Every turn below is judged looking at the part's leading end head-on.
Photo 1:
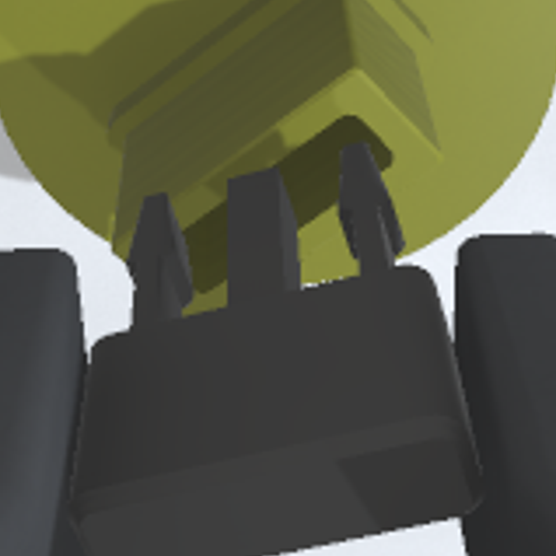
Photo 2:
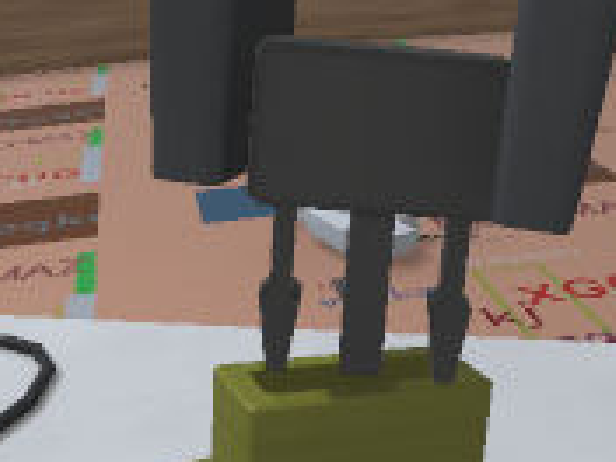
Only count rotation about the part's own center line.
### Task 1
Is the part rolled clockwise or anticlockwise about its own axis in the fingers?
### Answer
clockwise
